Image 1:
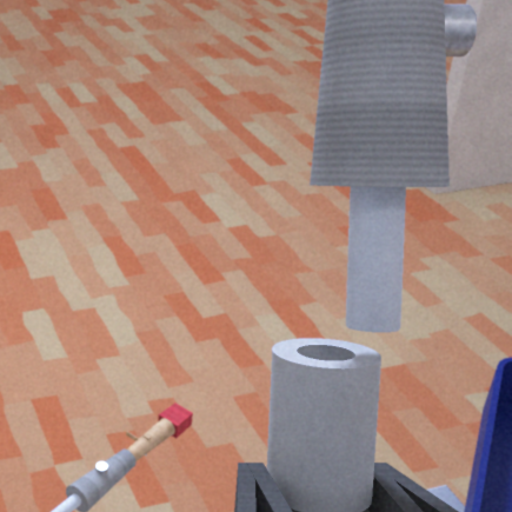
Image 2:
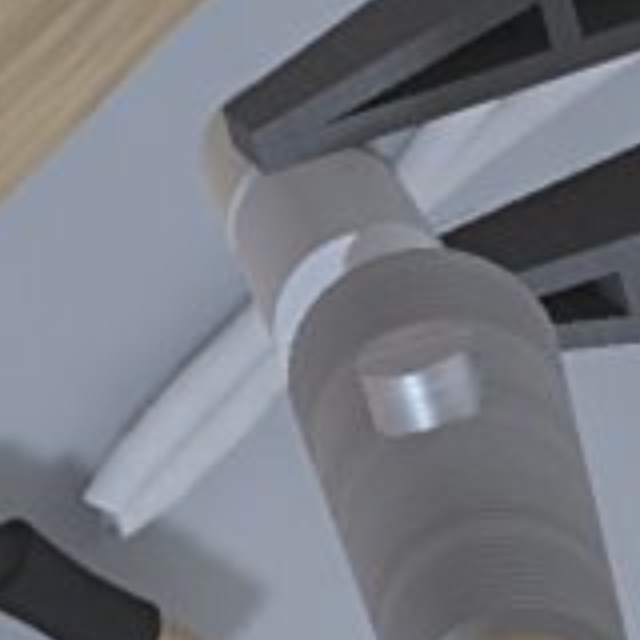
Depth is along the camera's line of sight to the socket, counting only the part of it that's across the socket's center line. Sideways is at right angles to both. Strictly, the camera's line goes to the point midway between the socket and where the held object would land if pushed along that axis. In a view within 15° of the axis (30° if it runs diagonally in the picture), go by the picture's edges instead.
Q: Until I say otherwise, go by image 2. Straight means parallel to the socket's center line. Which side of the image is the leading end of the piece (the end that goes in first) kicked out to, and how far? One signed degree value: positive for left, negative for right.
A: -5°

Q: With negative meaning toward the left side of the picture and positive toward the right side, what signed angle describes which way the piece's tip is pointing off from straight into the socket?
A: +5°

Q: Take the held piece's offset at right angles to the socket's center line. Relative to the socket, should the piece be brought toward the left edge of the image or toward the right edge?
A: It should be brought toward the left edge.

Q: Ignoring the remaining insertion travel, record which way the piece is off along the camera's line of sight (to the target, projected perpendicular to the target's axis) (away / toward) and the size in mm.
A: Toward, 3.5 mm

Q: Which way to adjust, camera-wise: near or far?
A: Far.
